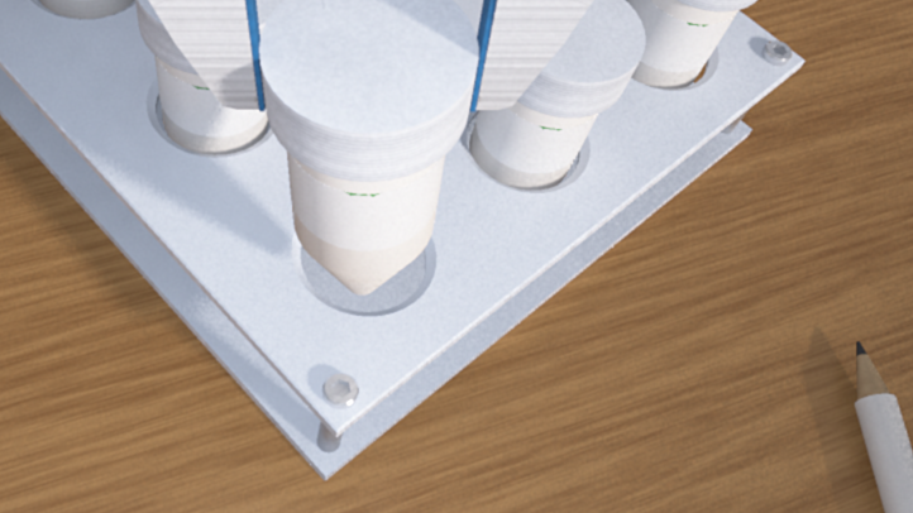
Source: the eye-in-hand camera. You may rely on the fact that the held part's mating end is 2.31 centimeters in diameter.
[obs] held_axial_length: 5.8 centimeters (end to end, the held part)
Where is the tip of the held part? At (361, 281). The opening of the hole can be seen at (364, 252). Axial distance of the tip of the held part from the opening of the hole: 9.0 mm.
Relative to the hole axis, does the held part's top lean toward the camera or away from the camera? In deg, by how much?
toward, 1°
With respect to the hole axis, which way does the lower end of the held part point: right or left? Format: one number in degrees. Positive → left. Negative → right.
-6
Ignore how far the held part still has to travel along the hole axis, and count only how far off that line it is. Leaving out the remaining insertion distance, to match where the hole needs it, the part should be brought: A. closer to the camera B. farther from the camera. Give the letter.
B
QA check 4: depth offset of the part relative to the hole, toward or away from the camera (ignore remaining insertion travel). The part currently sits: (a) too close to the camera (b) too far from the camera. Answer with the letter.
a
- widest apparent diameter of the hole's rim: 128 px
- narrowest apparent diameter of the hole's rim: 107 px
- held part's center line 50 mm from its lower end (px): (367, 89)
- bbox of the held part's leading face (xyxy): [345, 268, 377, 295]
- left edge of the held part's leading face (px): (346, 278)
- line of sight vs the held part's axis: 31°
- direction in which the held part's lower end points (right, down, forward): [0.00, 0.44, 0.90]
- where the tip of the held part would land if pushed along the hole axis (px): (356, 305)
